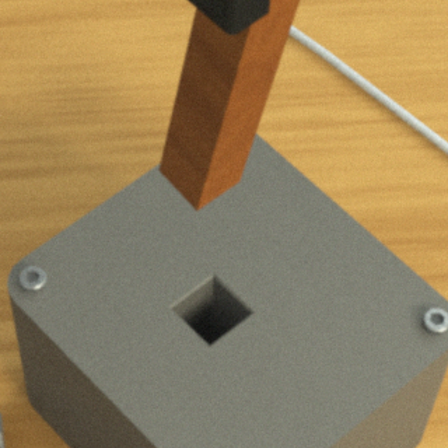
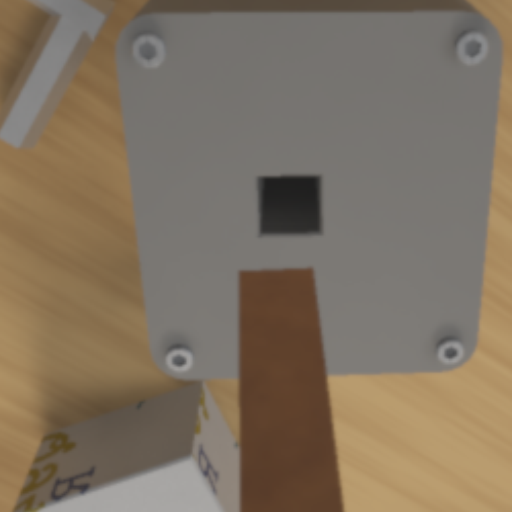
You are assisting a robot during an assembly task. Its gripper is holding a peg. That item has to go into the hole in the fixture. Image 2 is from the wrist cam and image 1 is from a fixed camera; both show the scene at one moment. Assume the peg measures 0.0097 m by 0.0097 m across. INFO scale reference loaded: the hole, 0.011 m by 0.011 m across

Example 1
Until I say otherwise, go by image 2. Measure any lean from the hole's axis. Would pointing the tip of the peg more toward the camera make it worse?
Yes
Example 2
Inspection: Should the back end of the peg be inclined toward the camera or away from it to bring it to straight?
The back end should be inclined 8.4° toward the camera.
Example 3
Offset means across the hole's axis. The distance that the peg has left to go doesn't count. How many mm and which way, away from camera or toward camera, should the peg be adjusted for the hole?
3.0 mm away from the camera.
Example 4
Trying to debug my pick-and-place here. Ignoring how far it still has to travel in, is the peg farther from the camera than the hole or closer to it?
Closer
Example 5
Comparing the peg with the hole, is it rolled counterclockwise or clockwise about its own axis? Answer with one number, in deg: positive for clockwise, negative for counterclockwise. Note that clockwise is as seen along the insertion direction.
0.0
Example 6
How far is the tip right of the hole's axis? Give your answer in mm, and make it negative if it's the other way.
-1.8
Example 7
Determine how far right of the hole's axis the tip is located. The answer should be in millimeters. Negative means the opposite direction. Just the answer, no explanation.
-1.8
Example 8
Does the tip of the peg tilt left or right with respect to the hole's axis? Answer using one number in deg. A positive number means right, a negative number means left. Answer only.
-2.8
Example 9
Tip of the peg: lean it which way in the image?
Right
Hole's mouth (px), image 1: (211, 309)
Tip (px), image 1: (199, 177)
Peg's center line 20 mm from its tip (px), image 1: (218, 106)
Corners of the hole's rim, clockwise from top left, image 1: (171, 307), (213, 275), (252, 312), (209, 344)
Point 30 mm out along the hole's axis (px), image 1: (216, 217)
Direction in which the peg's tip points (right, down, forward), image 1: [-0.16, 0.41, 0.90]
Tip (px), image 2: (277, 297)
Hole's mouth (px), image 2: (289, 205)
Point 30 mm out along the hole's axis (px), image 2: (289, 283)
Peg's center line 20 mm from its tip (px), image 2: (283, 401)
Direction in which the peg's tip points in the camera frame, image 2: [-0.11, -0.59, 0.80]
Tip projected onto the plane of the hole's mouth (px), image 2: (279, 189)
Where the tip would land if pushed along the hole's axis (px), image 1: (194, 304)
